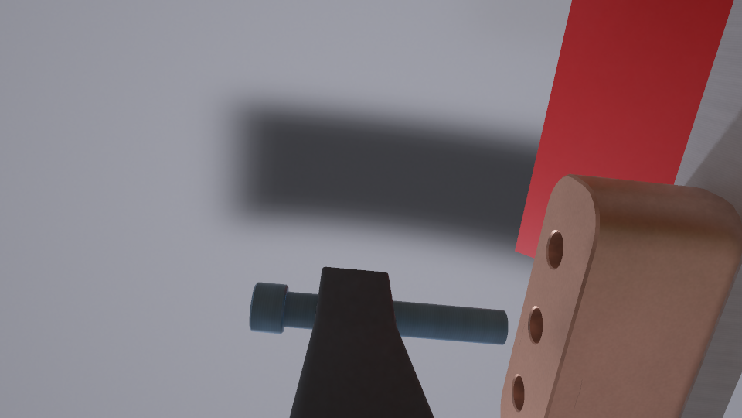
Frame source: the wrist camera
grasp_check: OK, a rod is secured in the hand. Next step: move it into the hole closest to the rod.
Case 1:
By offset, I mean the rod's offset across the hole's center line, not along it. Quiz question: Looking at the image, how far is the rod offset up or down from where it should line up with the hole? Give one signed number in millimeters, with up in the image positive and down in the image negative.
-1.4 mm
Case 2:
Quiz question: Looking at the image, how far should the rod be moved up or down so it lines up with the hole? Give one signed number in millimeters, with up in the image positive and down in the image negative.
+1.4 mm
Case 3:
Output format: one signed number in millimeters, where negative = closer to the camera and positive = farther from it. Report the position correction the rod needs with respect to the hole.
4.2
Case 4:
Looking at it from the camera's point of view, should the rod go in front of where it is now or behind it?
behind
